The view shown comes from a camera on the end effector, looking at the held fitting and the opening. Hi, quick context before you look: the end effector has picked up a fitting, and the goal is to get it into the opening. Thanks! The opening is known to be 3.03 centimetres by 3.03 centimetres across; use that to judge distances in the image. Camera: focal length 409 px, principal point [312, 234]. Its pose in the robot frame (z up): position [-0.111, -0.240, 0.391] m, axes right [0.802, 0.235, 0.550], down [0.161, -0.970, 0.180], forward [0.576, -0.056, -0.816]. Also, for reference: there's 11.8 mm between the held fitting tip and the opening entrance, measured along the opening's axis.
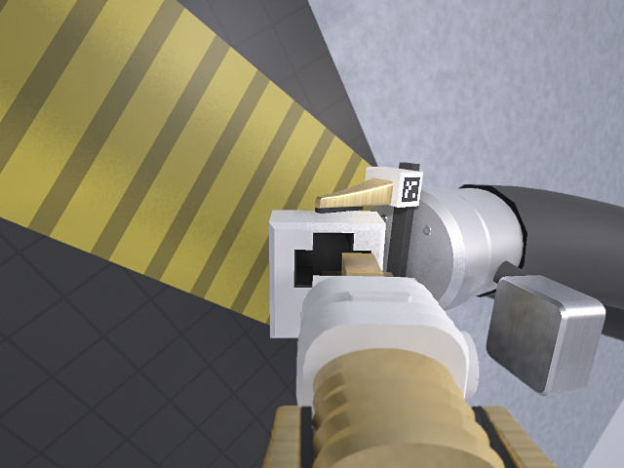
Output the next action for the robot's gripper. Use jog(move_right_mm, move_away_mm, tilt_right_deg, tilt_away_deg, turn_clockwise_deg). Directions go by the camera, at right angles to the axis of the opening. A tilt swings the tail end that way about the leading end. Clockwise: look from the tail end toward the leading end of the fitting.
jog(-7.5, -4.4, 1, 4, 0)
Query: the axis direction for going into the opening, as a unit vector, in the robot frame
[0.49, 0.21, -0.85]
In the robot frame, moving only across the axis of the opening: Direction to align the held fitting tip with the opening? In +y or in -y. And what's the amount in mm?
+y, 0.2 mm
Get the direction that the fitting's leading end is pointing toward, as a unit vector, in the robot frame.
[0.53, 0.16, -0.83]
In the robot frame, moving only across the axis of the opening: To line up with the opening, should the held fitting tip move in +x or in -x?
-x
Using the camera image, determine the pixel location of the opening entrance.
[332, 269]
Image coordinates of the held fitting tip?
[355, 285]
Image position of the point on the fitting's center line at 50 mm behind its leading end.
[372, 346]
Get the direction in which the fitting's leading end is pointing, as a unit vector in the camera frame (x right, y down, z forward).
[0.01, -0.22, 0.98]
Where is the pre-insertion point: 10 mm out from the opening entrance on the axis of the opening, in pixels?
[334, 278]
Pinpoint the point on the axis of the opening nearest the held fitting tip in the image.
[334, 280]
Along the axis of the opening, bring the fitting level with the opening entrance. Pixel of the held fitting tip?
[352, 274]
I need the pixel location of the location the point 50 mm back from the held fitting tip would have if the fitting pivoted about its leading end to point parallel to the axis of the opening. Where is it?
[378, 357]
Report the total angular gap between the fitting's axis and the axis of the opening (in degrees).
4°
